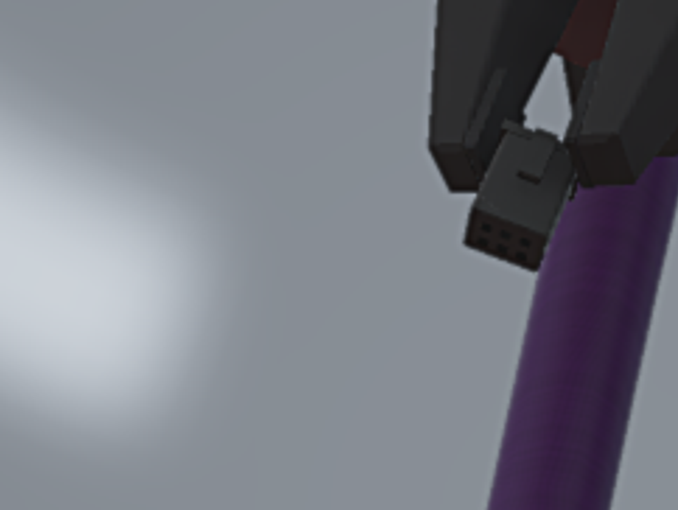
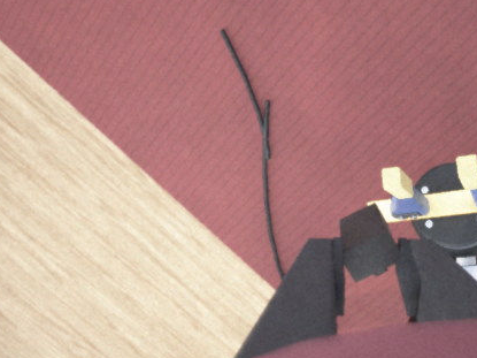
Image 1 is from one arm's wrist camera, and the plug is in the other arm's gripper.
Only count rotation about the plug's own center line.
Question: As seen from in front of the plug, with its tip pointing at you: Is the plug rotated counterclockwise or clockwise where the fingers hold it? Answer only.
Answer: Clockwise

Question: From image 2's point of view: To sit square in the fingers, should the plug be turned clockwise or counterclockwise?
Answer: Clockwise

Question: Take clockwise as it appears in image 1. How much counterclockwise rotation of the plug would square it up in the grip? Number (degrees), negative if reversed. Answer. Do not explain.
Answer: 30

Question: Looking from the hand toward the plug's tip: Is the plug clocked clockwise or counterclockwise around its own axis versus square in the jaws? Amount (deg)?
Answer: Counterclockwise, 30°
